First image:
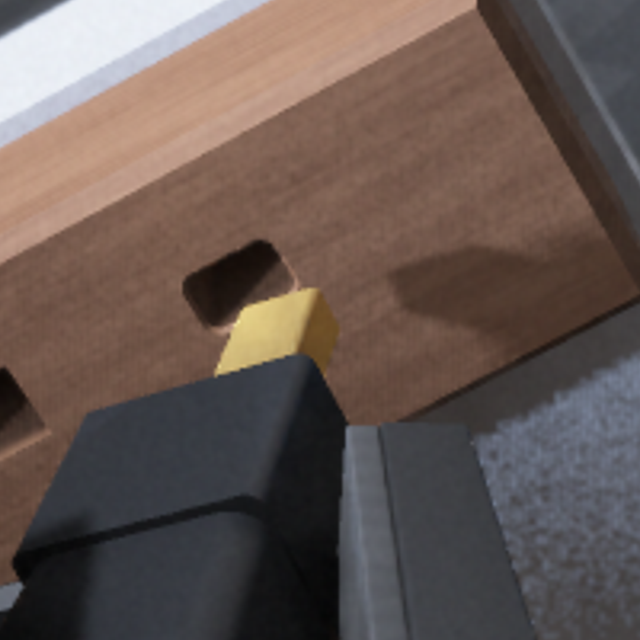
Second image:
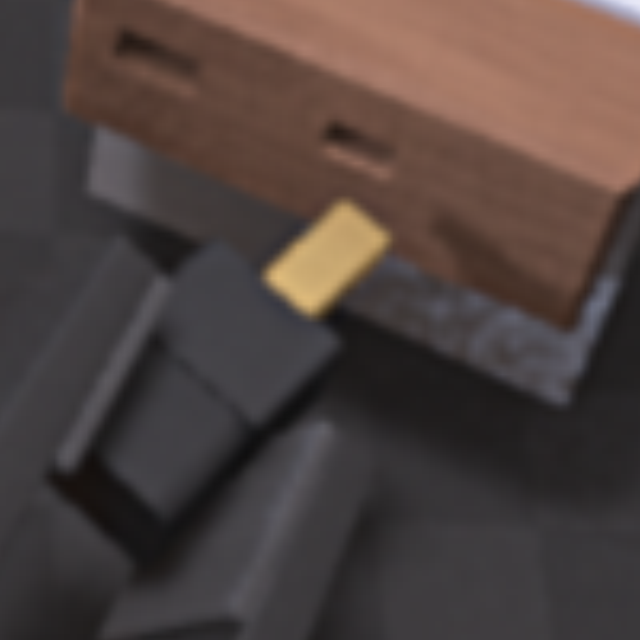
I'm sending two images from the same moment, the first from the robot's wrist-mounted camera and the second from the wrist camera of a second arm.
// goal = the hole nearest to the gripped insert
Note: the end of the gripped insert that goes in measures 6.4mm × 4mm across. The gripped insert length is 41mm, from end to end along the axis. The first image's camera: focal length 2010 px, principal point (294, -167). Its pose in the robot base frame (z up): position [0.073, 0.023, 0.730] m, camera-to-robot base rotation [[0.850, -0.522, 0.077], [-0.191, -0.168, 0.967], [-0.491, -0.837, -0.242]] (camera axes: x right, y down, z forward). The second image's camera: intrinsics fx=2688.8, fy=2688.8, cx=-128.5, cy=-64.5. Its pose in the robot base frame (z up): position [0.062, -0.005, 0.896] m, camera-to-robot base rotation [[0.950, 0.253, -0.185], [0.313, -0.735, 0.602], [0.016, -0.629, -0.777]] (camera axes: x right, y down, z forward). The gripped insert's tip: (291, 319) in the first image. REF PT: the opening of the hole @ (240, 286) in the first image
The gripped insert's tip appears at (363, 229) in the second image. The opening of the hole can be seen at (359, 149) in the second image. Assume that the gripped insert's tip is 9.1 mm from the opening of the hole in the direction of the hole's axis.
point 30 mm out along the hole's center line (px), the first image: (246, 527)
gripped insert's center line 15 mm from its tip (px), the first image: (237, 459)
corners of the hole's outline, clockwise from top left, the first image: (181, 283), (267, 237), (299, 289), (214, 334)
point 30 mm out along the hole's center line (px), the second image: (243, 373)
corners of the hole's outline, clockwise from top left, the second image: (330, 121), (396, 150), (388, 176), (323, 148)
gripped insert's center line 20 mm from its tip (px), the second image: (236, 348)
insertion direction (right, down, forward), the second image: [0.48, -0.68, 0.56]
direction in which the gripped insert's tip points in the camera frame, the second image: [0.71, -0.53, 0.47]
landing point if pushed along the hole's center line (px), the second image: (397, 163)
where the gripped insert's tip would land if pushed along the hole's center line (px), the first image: (286, 258)
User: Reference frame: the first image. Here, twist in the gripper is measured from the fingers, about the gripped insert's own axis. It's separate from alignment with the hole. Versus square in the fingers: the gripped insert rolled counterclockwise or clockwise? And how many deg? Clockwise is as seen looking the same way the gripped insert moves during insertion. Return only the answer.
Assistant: 30 deg counterclockwise
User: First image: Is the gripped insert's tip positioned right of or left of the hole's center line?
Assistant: right
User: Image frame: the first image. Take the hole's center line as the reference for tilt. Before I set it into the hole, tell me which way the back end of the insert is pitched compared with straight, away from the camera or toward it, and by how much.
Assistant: Away from the camera by 6°
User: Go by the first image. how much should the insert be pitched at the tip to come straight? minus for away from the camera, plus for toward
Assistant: -6°
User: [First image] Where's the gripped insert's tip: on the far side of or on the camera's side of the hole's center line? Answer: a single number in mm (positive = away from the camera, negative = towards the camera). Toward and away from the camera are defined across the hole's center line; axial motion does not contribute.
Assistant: -2.1
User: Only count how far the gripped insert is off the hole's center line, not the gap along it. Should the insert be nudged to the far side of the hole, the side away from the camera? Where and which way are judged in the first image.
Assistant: Yes
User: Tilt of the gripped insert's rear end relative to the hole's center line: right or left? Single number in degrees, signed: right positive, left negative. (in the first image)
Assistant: -15
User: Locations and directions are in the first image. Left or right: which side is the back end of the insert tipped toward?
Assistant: Left
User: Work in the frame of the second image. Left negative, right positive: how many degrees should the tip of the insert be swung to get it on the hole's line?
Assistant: -16°
